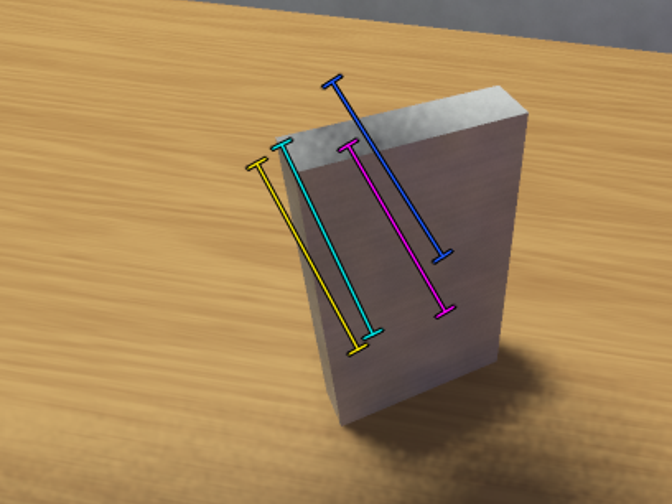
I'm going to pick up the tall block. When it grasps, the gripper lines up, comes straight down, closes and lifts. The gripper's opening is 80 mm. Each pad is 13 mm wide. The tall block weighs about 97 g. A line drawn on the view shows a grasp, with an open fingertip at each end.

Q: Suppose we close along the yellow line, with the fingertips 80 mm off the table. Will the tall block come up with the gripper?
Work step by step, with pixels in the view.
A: Open fingertips: [256, 163] and [357, 349]
Way in: clear.
The fingers overlap it by 29 mm from their tips.
Width at the pads: 15 mm
Once gripped, the pads press on it head-on.
Weight: about 97 g
Center of mass: [411, 274], 30 mm horizontally from the middle of where it's gripped
The pads can hold that.
Answer: Yes.
